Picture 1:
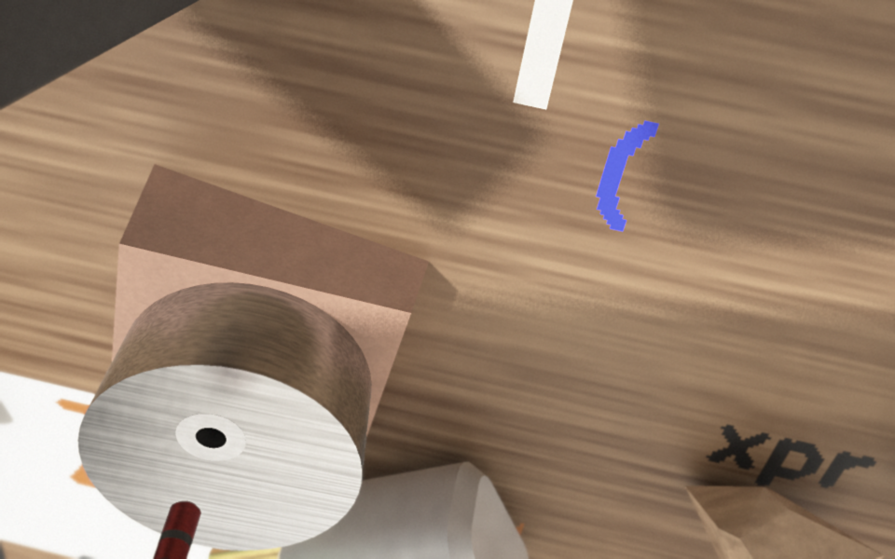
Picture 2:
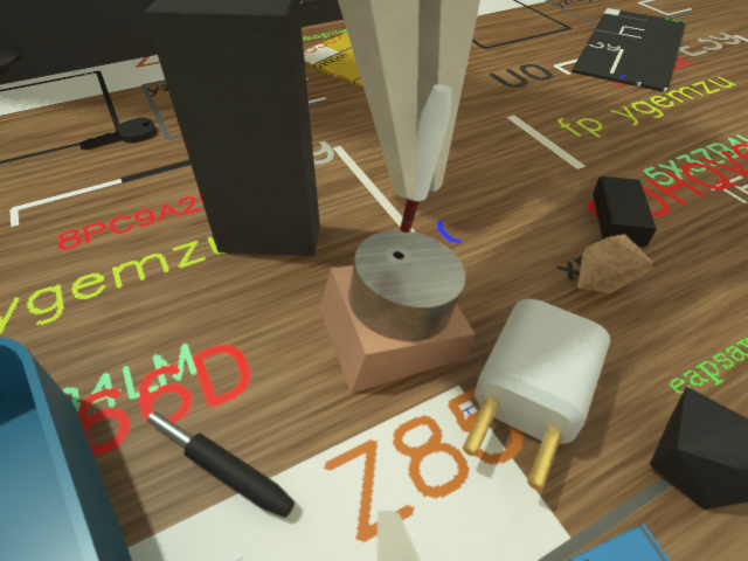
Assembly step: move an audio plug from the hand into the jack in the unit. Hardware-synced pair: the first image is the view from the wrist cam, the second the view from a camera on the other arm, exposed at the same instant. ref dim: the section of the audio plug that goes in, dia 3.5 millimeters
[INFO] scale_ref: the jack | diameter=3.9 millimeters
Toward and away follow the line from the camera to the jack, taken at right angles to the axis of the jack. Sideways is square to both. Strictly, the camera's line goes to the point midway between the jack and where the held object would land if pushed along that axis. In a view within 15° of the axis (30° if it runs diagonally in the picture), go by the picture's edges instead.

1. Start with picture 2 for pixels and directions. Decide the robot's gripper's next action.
It's lined up and straight, so push it straight in.
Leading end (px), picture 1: (186, 507)
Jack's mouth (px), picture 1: (211, 437)
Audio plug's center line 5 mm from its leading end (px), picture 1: (174, 545)
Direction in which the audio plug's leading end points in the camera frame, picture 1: [0.00, -0.59, 0.81]
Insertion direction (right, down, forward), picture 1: [0.00, -0.59, 0.81]
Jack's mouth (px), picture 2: (398, 255)
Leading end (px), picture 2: (404, 230)
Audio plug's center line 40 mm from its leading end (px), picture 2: (437, 110)
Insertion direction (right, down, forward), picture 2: [-0.17, 0.71, 0.68]
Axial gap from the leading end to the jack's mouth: 10.5 mm
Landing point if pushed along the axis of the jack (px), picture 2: (398, 255)
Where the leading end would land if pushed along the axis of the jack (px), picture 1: (210, 437)
